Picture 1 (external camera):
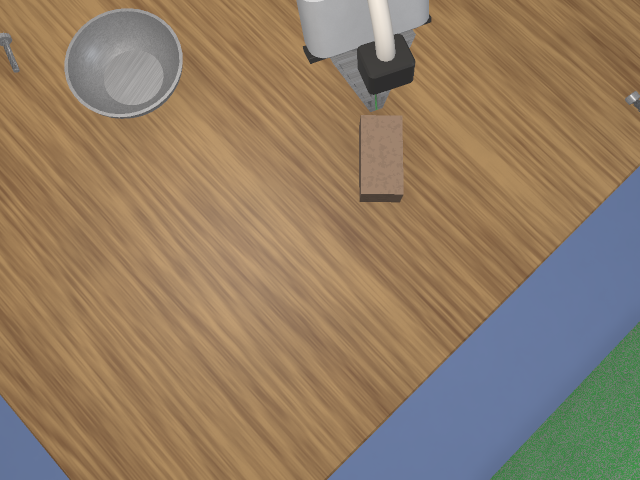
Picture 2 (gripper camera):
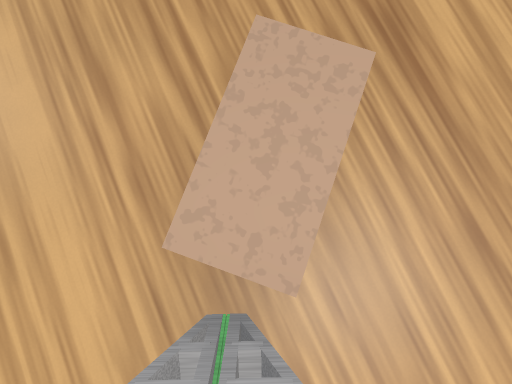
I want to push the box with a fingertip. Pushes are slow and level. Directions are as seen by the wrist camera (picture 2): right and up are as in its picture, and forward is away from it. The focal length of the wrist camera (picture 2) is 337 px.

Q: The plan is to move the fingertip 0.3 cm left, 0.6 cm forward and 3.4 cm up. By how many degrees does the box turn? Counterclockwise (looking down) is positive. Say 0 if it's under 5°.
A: -10
